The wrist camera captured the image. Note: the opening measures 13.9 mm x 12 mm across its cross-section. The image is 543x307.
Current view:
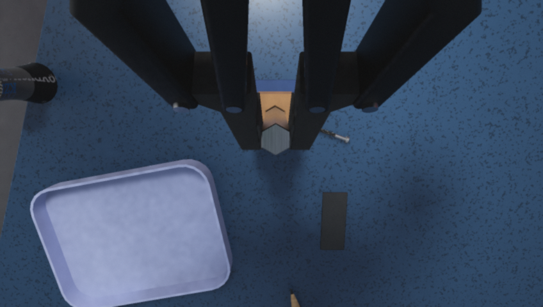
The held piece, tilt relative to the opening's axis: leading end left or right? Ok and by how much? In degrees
0 degrees
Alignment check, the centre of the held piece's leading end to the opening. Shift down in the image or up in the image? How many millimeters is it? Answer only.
0.0 mm
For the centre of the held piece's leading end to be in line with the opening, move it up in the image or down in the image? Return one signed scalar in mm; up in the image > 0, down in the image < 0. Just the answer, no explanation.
0.0
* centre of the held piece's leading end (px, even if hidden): [275, 117]
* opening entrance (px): [275, 116]
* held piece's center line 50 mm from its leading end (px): [275, 129]
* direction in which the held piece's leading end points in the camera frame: [-0.01, -0.22, 0.98]
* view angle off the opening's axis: 7 degrees
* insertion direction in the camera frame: [0.00, -0.22, 0.98]
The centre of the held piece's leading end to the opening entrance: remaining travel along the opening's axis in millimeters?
Unclear from nearly end-on: probably 0 to 21 mm. A look from the side would help.
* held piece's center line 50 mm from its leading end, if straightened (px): [274, 130]
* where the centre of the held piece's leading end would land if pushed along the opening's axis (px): [275, 116]
